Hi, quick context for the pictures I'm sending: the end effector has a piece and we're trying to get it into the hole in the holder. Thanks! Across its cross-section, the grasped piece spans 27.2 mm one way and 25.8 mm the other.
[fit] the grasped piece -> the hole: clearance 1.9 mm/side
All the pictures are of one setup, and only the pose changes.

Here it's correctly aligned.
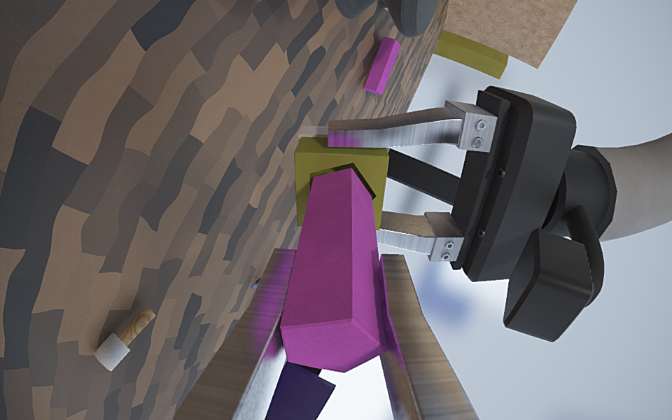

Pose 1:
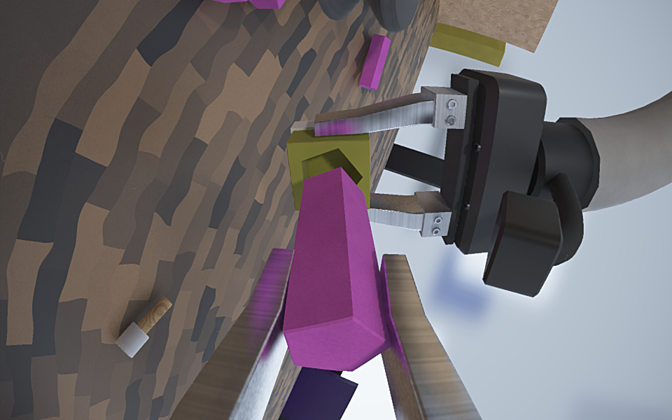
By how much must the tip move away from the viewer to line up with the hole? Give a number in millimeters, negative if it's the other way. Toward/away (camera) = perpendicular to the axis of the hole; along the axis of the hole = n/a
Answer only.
+0.5

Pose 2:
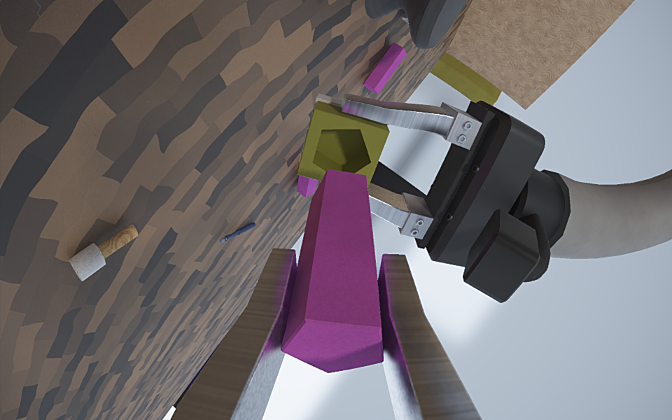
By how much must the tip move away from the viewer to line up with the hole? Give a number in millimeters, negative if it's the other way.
-7.9

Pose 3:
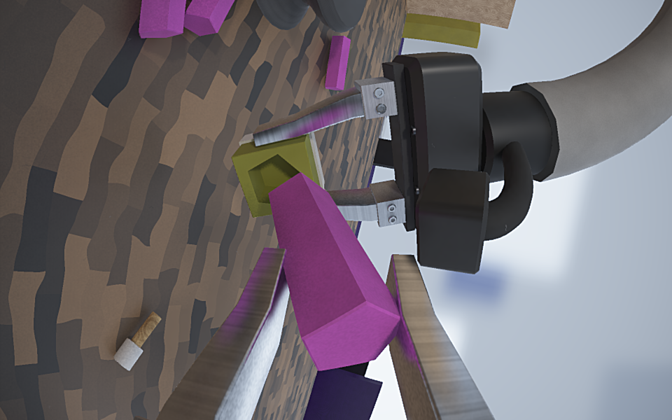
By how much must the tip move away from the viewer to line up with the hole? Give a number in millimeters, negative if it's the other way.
+7.3

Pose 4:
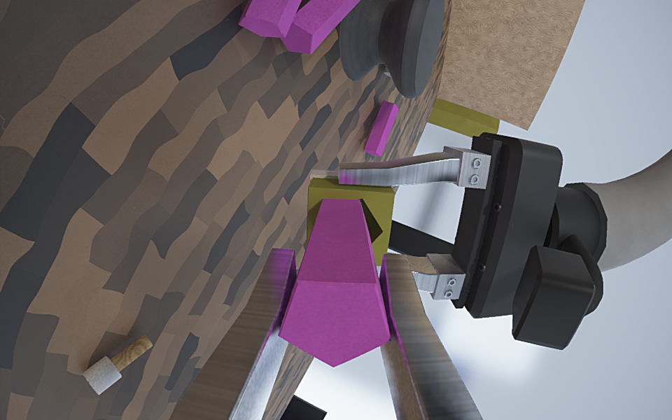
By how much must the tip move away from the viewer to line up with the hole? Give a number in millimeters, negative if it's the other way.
+3.6
